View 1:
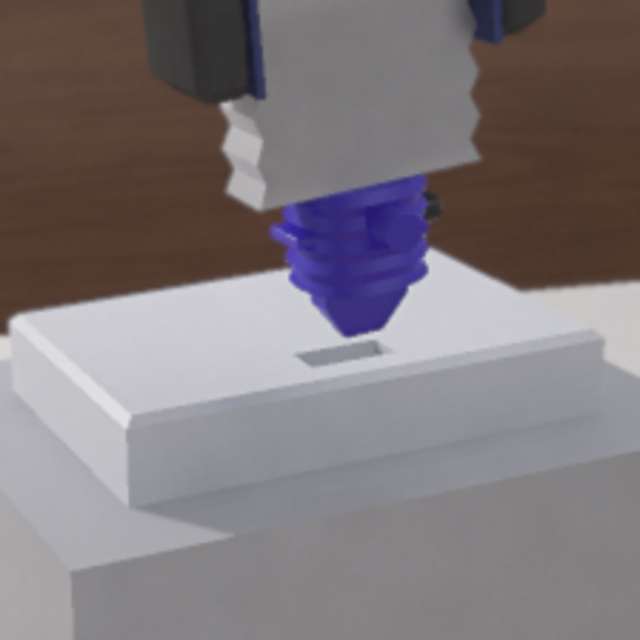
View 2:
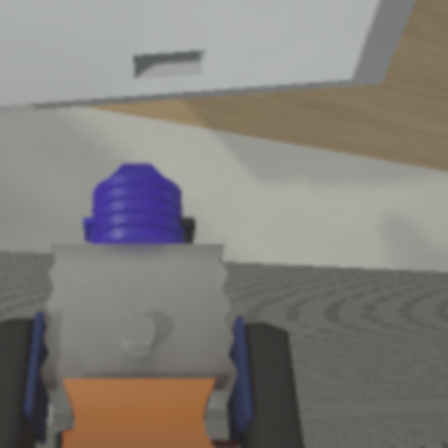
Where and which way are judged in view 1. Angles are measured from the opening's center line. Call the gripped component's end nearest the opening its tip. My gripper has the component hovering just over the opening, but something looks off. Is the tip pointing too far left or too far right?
Too far right.

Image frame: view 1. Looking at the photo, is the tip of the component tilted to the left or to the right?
To the right.

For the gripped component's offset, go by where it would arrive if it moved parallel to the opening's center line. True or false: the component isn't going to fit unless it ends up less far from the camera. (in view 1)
False

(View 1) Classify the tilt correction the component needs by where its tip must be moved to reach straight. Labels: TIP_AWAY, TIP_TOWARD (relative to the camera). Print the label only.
TIP_TOWARD

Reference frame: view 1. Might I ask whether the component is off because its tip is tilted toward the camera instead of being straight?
No

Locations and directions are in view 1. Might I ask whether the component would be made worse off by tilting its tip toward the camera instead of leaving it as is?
No

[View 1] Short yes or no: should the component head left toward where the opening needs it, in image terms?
Yes

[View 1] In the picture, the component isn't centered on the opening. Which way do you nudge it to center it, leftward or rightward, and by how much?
Leftward, 2.1 mm

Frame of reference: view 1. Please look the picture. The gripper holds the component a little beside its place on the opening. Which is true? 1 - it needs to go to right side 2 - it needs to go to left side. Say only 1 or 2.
2
